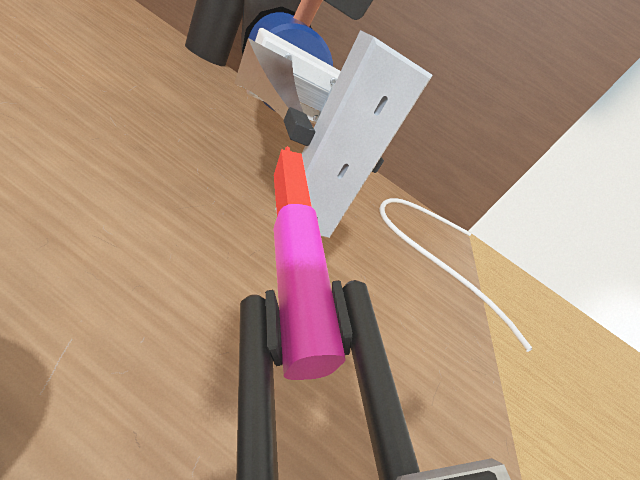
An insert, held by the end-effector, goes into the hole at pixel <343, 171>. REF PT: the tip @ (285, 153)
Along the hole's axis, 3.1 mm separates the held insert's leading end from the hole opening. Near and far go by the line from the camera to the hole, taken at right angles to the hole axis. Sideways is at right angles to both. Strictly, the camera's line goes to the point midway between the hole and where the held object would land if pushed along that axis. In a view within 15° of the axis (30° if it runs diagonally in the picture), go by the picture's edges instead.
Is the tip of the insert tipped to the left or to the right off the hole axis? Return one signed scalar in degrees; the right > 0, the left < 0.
7
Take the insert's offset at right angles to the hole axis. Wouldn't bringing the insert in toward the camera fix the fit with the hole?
No
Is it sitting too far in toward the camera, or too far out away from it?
Too far in toward the camera
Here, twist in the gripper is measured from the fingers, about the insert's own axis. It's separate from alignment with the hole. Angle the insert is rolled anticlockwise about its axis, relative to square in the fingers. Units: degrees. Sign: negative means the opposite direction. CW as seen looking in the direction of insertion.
-22
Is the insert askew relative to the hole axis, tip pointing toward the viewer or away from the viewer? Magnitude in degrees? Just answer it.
6° toward
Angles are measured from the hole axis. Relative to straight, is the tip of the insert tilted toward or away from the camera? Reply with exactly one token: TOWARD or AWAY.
TOWARD
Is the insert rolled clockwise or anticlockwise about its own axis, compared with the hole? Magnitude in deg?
9° anticlockwise
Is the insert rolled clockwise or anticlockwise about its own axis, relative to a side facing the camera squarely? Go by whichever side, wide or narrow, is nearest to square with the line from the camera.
Clockwise
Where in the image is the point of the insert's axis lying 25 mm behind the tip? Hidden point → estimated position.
(291, 195)
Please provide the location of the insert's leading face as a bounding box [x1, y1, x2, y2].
[281, 145, 290, 161]
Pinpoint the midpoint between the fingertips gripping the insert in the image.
(304, 296)
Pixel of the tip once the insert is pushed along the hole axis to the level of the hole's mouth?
(284, 150)
